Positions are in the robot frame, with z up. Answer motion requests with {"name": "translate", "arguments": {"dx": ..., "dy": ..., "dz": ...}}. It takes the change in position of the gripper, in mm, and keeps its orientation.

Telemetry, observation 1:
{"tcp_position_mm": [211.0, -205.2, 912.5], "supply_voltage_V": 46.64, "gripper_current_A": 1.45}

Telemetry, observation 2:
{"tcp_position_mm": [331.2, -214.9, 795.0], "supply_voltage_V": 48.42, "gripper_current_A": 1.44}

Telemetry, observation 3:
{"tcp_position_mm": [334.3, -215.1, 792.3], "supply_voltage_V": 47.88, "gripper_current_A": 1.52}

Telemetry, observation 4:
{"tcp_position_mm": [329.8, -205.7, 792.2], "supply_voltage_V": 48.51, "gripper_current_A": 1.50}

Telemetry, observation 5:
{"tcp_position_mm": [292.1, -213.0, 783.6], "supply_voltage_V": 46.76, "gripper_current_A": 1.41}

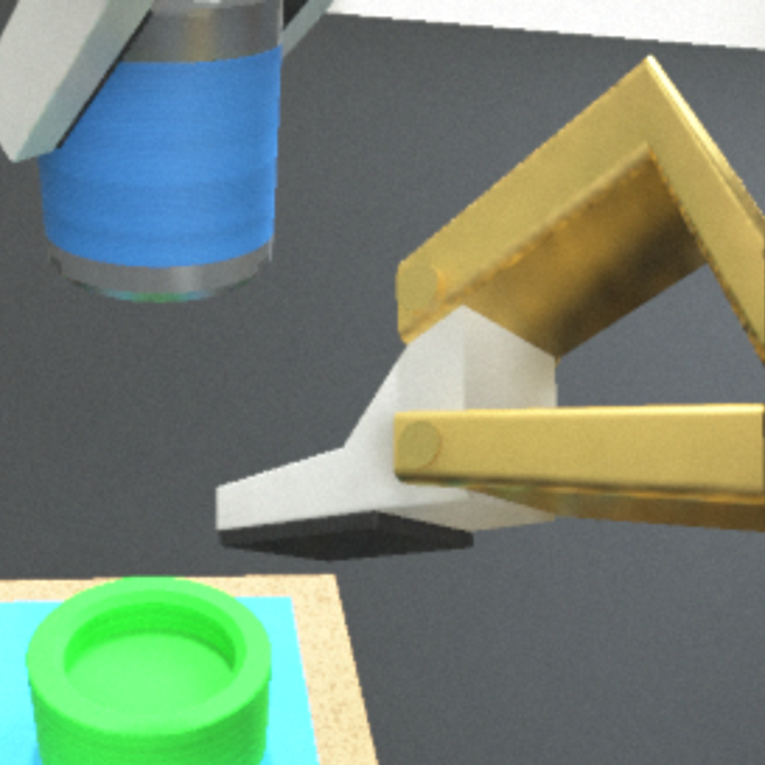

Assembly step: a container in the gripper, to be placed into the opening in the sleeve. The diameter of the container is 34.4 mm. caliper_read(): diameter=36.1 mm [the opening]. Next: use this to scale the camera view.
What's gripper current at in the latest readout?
1.41 A
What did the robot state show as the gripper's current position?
[292.1, -213.0, 783.6]
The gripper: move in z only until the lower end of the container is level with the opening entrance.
{"name": "translate", "arguments": {"dx": 0.0, "dy": 0.0, "dz": -78.6}}
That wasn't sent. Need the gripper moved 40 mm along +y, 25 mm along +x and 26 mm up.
{"name": "translate", "arguments": {"dx": 25.0, "dy": 40.0, "dz": 26.0}}
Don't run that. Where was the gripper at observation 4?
[329.8, -205.7, 792.2]
